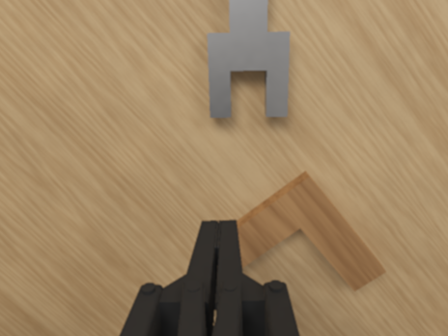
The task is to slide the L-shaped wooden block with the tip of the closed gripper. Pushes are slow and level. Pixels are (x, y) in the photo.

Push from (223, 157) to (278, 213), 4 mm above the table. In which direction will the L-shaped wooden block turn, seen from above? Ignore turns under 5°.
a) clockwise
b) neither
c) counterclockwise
b
